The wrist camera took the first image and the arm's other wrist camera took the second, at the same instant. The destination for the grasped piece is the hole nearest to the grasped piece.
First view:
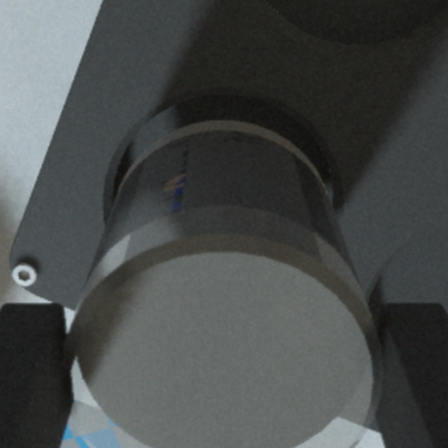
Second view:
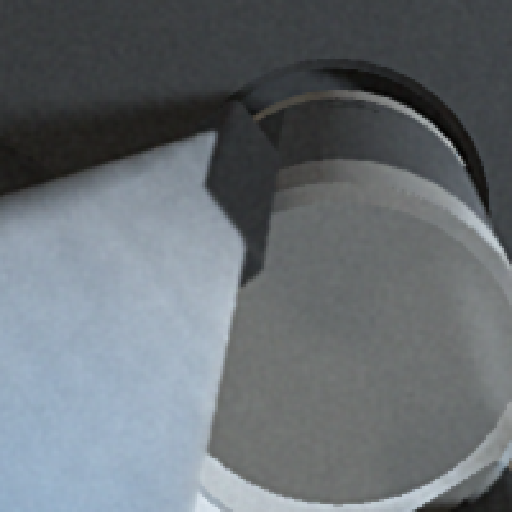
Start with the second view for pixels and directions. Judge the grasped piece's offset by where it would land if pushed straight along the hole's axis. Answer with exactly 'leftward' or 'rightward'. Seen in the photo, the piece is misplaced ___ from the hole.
rightward
